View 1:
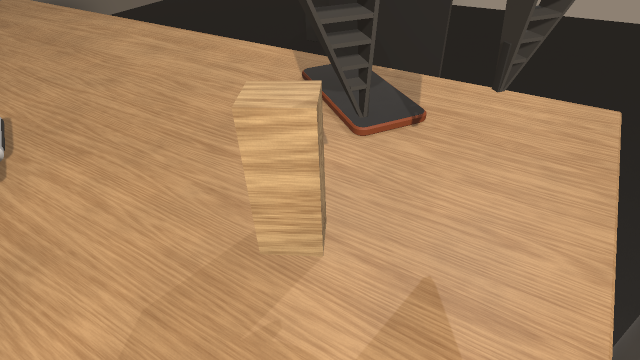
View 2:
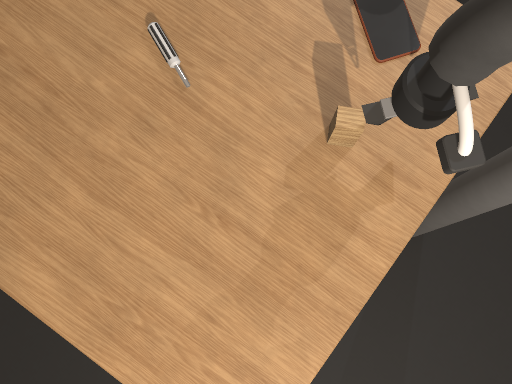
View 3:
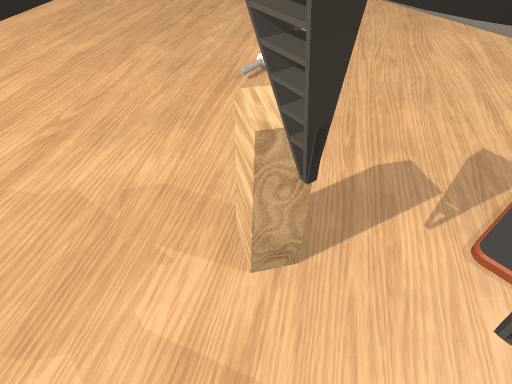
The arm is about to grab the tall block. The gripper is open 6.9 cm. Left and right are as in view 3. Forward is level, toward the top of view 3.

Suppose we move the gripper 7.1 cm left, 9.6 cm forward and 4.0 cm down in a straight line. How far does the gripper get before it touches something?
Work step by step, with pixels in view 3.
Path of the gripper's tip: (388, 241) to (204, 157)
Height above the table: 8.1 cm to 4.1 cm
After 1.2 cm, a finger hits the tall block at (285, 127).
Answer: About 1.2 cm
